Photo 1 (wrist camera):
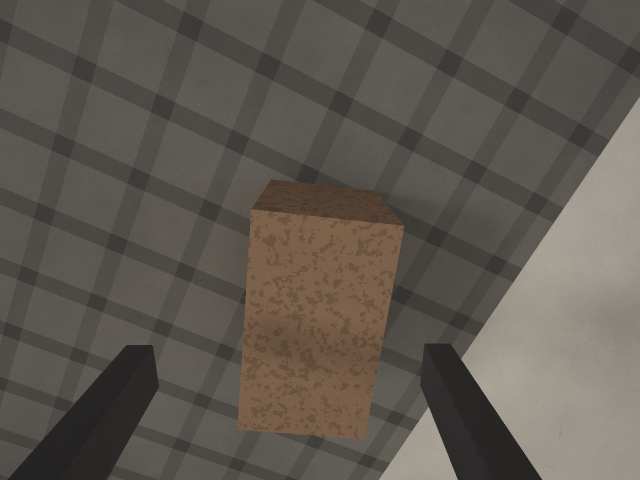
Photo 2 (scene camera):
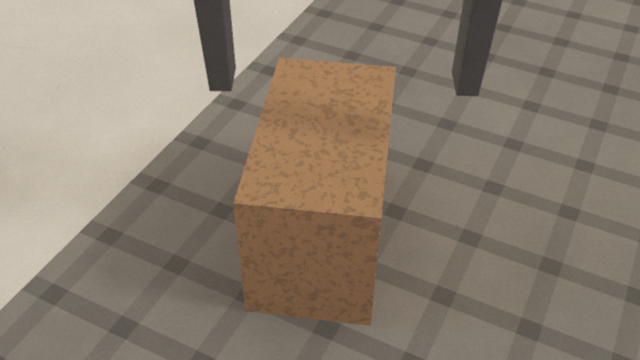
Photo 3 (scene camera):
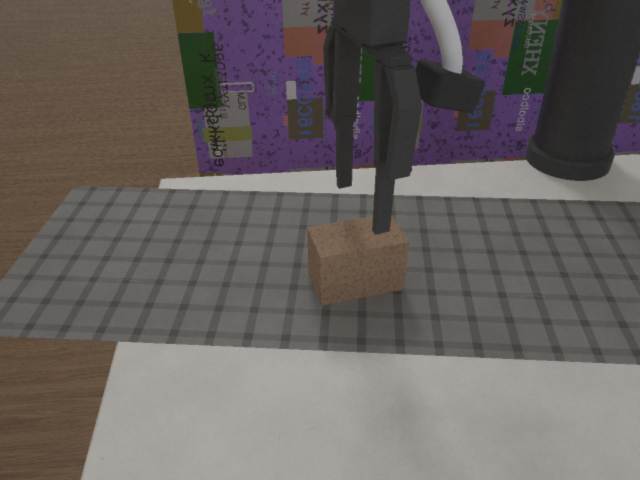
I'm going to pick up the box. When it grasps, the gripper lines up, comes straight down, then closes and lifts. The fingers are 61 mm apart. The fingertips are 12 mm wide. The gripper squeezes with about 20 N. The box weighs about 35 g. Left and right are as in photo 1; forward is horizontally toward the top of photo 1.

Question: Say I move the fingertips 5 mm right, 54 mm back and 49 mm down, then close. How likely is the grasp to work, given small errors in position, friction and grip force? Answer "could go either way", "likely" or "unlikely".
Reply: unlikely

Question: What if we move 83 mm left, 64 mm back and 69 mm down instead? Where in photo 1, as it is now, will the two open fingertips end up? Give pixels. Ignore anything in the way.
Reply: (47, 394) and (184, 393)

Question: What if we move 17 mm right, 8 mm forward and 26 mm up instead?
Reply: (192, 425) and (570, 422)

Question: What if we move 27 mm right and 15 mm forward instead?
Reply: (272, 305) and (550, 304)

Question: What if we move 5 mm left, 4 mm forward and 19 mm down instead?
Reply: (165, 310) and (387, 309)
